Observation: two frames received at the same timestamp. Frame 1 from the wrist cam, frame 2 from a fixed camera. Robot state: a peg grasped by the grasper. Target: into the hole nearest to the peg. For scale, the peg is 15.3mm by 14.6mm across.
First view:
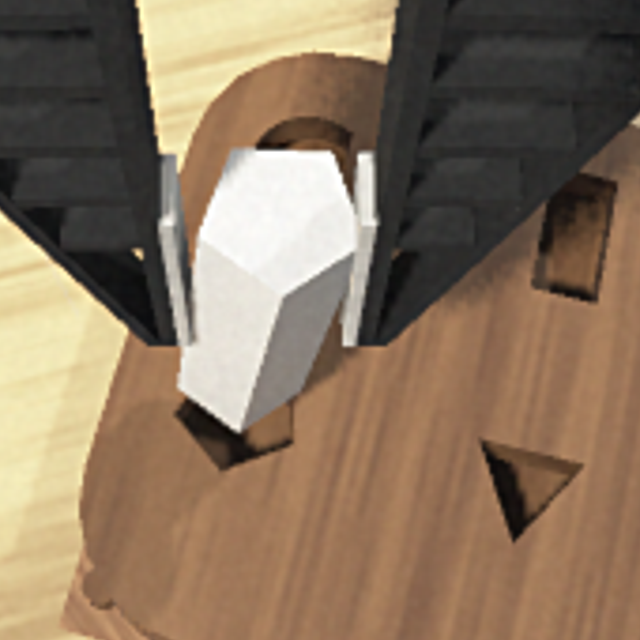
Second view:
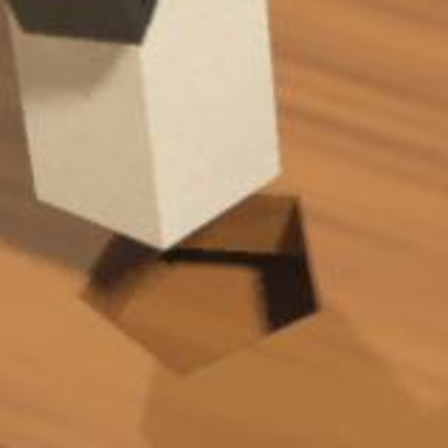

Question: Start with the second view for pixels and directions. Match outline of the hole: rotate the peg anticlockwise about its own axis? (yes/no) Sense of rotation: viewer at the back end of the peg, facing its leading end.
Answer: No
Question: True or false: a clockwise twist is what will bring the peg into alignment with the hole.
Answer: True
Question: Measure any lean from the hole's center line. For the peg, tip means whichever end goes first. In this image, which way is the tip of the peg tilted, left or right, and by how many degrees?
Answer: Left, 4 degrees
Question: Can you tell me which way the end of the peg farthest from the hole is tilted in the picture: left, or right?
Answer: Right
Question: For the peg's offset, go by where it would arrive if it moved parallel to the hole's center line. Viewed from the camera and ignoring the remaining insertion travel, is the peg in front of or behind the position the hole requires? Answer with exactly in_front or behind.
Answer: behind
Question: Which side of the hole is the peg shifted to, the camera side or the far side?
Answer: The far side, 0.8 mm.
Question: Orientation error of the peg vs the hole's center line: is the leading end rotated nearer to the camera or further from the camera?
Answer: Nearer
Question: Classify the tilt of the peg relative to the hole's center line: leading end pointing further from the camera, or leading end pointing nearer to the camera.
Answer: Nearer
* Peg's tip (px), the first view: (239, 370)
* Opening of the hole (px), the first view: (239, 410)
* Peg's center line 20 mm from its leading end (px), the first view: (254, 317)
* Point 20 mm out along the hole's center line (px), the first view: (236, 358)
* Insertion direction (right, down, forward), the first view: [-0.01, 0.38, 0.92]
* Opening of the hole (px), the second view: (204, 269)
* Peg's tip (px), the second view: (156, 158)
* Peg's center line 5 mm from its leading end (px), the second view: (150, 101)
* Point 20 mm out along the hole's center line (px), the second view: (161, 68)
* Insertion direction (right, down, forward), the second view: [0.08, 0.67, 0.74]
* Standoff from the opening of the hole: 10.9 mm
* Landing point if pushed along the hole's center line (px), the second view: (180, 264)
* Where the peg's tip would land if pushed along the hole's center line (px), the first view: (240, 397)
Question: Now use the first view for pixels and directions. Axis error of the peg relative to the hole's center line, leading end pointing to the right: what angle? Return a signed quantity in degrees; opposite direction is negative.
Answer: -5
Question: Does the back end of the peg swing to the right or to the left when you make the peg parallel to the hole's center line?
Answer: Left
